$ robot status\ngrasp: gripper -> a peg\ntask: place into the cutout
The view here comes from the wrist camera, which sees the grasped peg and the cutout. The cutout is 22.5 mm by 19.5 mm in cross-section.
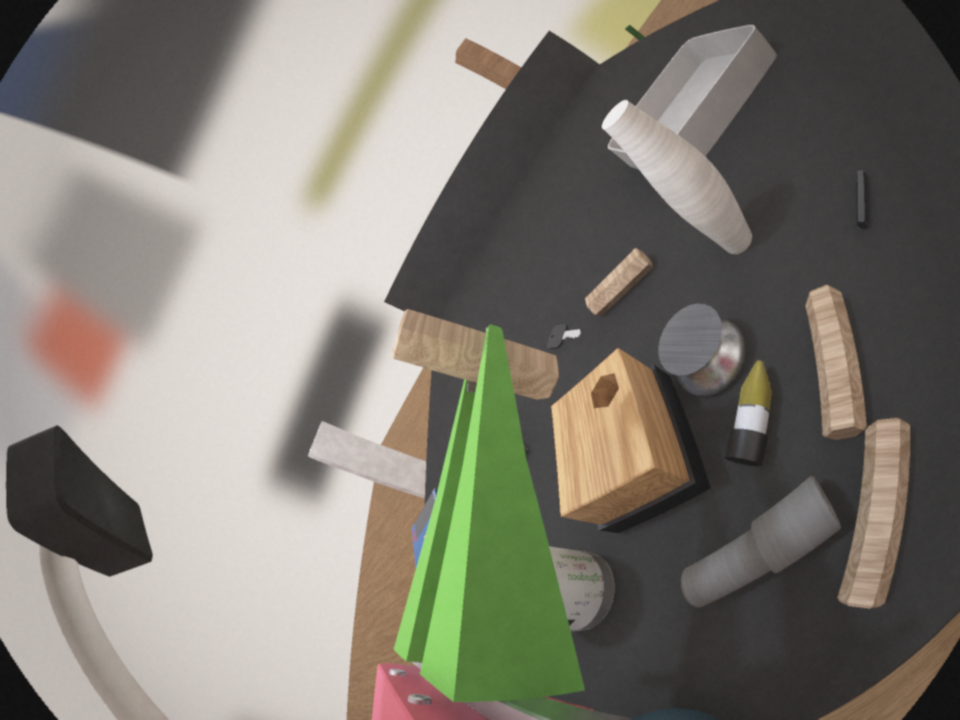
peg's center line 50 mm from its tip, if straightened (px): x=448, y=329
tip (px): x=548, y=378
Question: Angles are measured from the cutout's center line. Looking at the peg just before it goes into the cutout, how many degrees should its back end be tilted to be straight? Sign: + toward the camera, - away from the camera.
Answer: +5°
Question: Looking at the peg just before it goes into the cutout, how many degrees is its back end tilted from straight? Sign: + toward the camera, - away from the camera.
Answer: -5°
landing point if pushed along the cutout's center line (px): x=615, y=411
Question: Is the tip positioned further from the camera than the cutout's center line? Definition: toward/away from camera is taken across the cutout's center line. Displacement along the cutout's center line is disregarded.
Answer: no
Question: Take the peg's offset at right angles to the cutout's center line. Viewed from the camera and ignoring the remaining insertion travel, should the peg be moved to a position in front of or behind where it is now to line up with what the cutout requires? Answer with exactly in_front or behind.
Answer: behind
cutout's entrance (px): x=604, y=390
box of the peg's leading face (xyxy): [539, 359, 558, 397]
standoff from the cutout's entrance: 44.7 mm
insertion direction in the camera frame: [0.86, 0.40, 0.32]
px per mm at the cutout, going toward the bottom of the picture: 1.8
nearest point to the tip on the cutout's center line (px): x=540, y=357
